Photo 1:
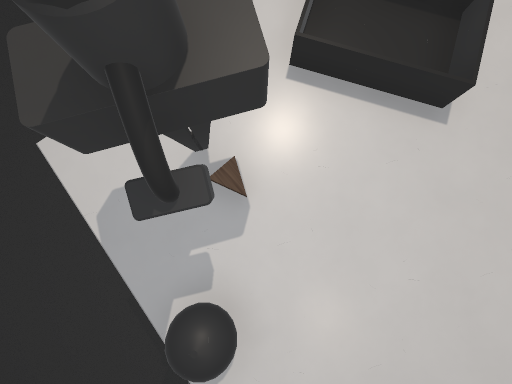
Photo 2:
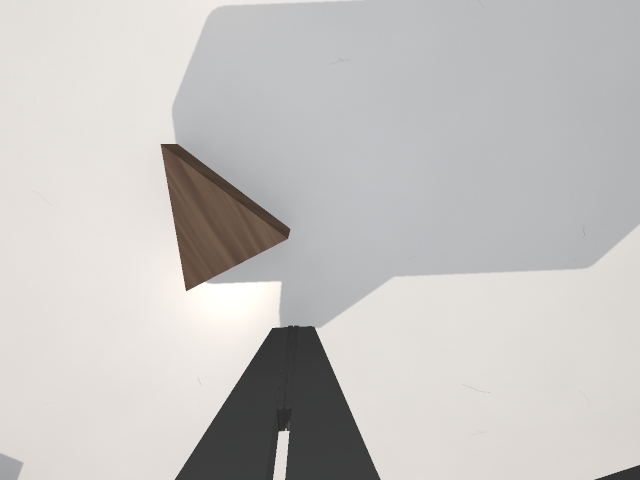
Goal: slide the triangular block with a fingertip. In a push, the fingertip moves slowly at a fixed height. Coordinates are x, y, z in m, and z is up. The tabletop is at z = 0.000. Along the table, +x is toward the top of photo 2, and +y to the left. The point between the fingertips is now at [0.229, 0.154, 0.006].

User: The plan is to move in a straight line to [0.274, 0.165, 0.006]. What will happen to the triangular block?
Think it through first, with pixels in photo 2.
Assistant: The push goes from [294, 334] to [256, 210].
In photo 2, it goes mostly up.
The center of mass is at [217, 222].
The push's line passes right of the center of mass.
Pushing up, right of the center of mass, turns it counterclockwise.
Answer: It slides, and turns counterclockwise by about 30° (seen from above).

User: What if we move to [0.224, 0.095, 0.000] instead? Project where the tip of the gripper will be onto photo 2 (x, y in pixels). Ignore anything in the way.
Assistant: [451, 339]
